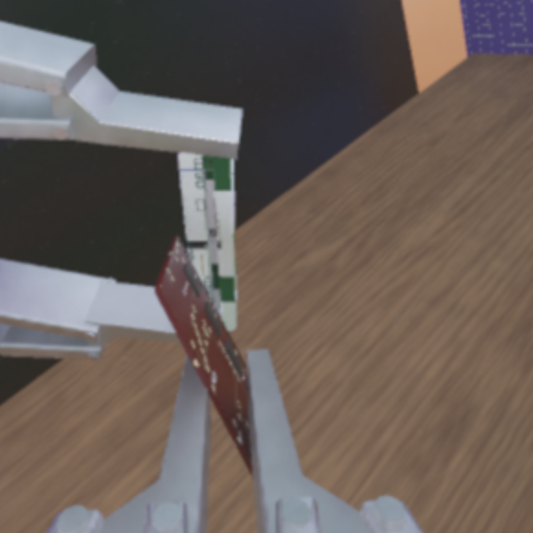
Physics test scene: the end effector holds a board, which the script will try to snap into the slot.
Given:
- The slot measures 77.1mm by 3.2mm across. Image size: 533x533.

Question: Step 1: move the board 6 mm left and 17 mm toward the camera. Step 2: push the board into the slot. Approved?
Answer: Not yet. Swing the board's back end 29° away from the camera, pivoting on its leading end. Twist it 26° clockwise, as seen from its back end. Then make that move, and push it straight in.

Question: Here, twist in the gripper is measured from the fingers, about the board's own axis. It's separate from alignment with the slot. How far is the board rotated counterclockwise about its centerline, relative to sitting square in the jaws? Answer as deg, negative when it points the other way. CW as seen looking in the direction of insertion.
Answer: 26
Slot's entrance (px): (213, 256)
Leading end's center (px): (227, 333)
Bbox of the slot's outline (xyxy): [202, 170, 221, 323]
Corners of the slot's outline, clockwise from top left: (202, 170), (212, 170), (221, 323), (213, 323)
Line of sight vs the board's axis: 27°
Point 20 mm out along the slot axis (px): (209, 304)
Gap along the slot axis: 18 mm
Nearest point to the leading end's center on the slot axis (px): (209, 300)
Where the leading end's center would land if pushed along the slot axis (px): (228, 288)
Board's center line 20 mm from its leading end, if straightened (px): (225, 395)
